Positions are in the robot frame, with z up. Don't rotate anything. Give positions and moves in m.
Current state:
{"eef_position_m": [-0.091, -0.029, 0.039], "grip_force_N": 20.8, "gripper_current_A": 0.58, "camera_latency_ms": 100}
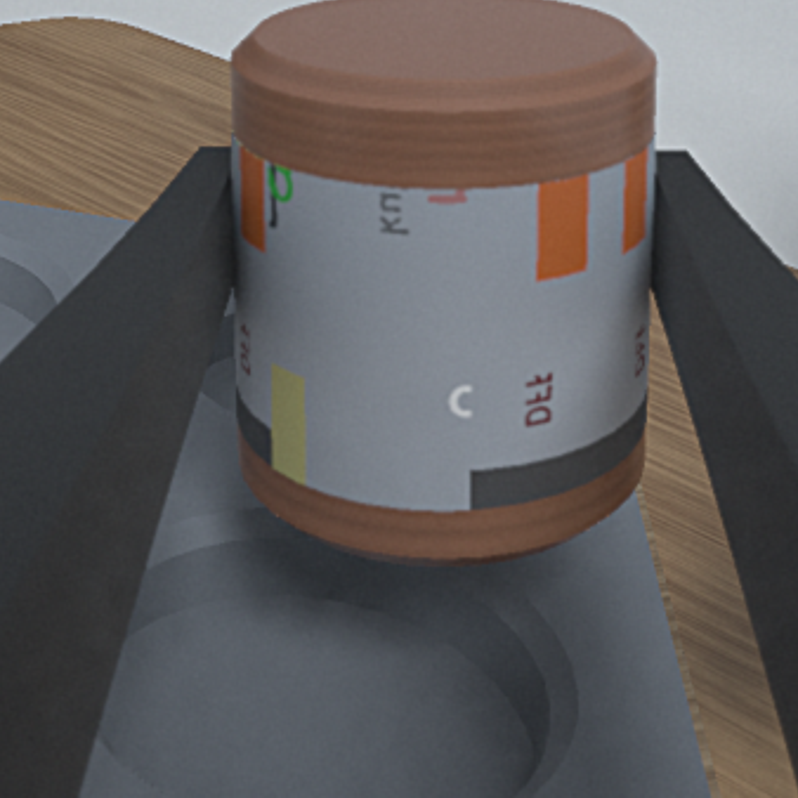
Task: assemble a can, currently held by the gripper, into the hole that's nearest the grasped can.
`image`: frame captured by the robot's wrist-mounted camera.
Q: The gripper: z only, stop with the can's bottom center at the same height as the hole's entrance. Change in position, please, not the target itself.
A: [0.000, 0.000, -0.011]

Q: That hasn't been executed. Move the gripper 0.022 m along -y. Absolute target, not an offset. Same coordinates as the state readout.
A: [-0.091, -0.051, 0.039]
